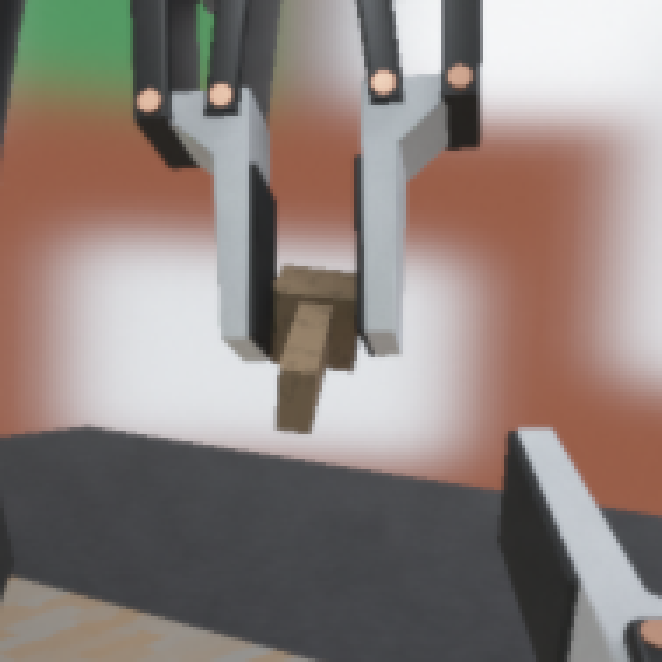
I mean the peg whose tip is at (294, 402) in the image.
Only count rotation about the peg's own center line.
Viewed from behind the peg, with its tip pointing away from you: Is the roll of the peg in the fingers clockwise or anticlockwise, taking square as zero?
Anticlockwise

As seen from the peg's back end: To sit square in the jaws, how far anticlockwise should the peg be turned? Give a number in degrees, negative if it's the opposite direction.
-10
